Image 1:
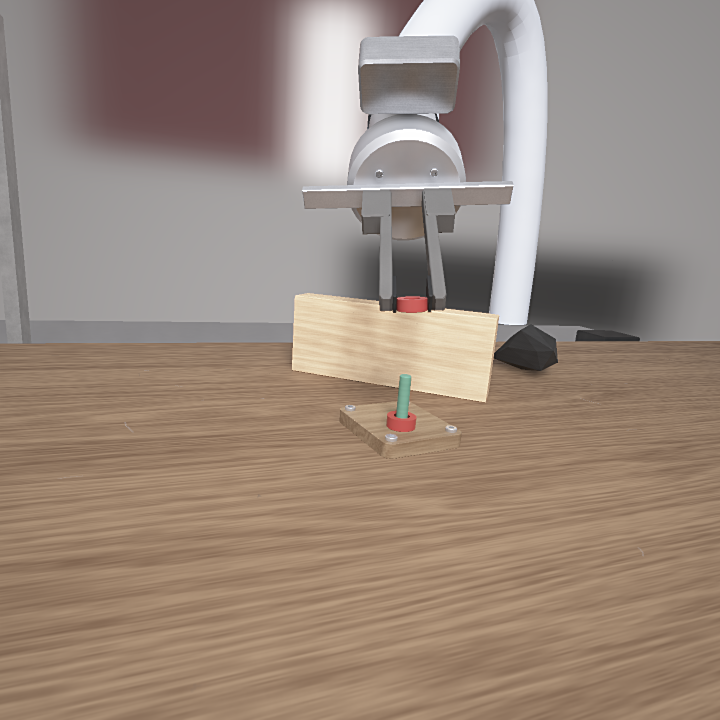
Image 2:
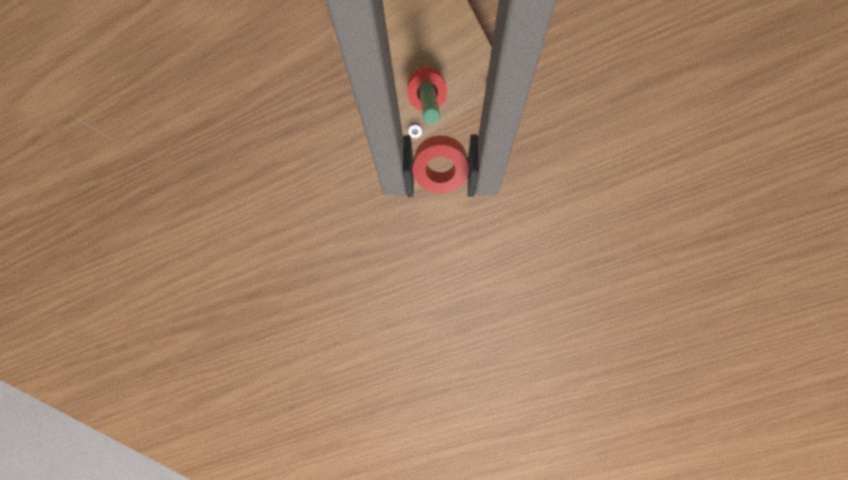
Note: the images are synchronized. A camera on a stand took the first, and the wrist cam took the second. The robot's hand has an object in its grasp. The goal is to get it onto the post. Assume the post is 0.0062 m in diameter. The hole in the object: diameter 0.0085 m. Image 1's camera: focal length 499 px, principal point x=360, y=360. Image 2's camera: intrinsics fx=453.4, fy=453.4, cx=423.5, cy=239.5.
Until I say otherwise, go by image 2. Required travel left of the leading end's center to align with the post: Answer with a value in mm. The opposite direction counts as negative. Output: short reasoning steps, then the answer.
Leading end at x=440, y=159, post at x=431, y=116
Gap along the axis ≈ 33.5 mm
Pushed straight on, it lands at x=431, y=112
Its miss has a component of 0.9 px right
Scale that way ≈ 2.87 px/mm
Offset = 0.9 / 2.87 = 0.3 mm
Answer: 0.3

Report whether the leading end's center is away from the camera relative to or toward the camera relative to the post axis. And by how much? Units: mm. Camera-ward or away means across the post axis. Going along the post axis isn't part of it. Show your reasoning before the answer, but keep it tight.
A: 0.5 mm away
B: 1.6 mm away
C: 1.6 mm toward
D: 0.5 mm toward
Image 2: leading end at x=440, y=159, post at x=431, y=116
Image 1: leading end at x=411, y=310, post at x=405, y=375
Let g be the gap along the axis, d the offset away from image 2's camera, and s the offset to the right in image 2
s ≈ 0.3 mm
In image 2 it looks 12.2 mm out along the axis: 0.41 g + 0.91 d = 12.2
In image 1 it looks 32.8 mm out along the axis: 0.97 g - 0.25 d + 0.06 s = 32.8
Solving: g = 33.4 mm, d = -1.6 mm
Answer: C

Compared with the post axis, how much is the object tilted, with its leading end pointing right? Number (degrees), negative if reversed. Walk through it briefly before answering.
Leading end at x=440, y=159
10 mm back along its center line: x=440, y=177
If it were straight, that would be at x=443, y=177
The difference has a component of 3.3 px left
At about 3.66 px/mm, that's 3.3 / 3.66 = 0.9 mm
Its back end leans asin(0.9 / 10) = 5° that way, so its leading end points right
Answer: 5
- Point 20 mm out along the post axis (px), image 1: x=409, y=337
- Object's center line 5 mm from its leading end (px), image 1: x=412, y=300
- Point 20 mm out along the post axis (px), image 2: x=436, y=143
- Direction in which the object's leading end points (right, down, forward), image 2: [0.03, -0.63, 0.77]
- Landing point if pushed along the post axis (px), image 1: x=405, y=374
